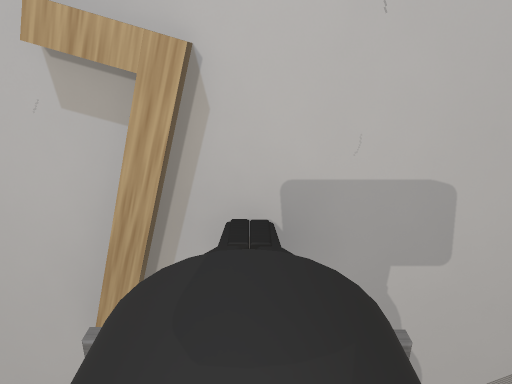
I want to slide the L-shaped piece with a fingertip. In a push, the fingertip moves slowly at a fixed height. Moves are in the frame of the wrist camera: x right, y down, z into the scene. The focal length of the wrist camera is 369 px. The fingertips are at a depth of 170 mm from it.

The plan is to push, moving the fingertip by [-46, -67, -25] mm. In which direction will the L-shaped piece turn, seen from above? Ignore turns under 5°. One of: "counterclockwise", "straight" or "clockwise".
counterclockwise
